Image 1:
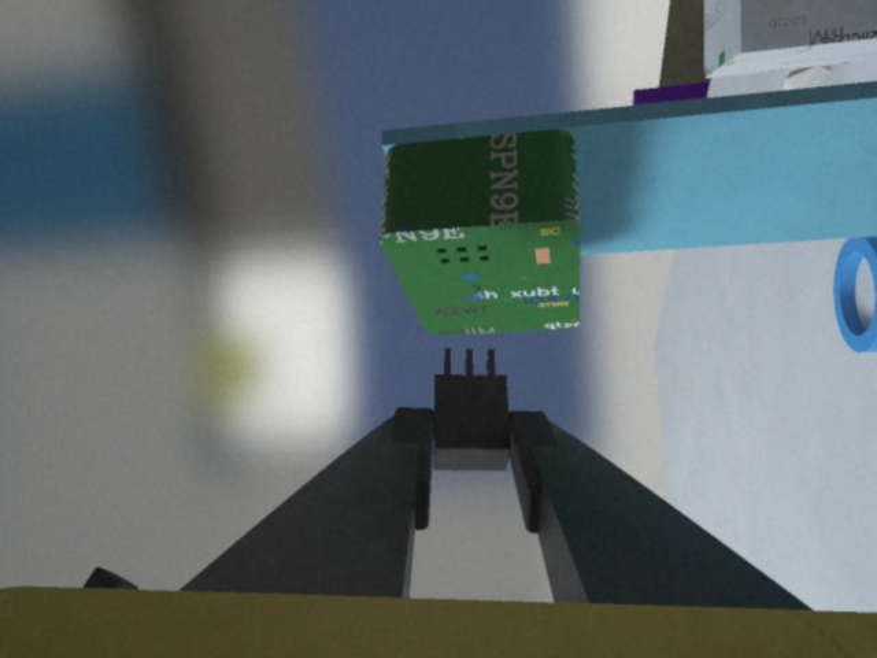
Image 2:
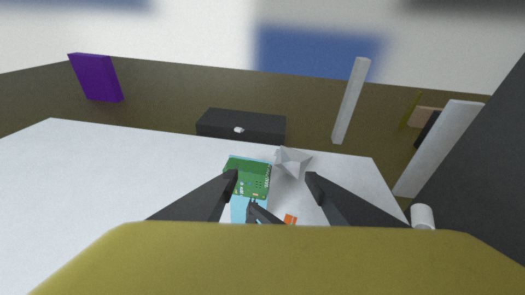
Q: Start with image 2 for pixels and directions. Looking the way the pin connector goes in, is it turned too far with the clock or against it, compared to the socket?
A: With it
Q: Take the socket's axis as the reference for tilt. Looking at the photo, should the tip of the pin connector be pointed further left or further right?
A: It should be pointed further right.
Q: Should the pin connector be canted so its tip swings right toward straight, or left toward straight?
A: Right
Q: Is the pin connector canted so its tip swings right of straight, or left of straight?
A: Left
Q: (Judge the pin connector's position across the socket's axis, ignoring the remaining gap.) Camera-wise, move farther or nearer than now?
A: Nearer
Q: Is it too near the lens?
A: No
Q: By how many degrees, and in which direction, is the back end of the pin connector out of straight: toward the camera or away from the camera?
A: 1.6°, away from the camera
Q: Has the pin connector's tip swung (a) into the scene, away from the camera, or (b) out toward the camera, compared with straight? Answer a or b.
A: b
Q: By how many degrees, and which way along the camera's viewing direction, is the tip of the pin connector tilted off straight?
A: 1.6° toward the camera
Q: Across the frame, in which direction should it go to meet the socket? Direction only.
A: right
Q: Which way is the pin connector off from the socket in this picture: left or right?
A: left
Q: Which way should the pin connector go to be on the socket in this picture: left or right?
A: right
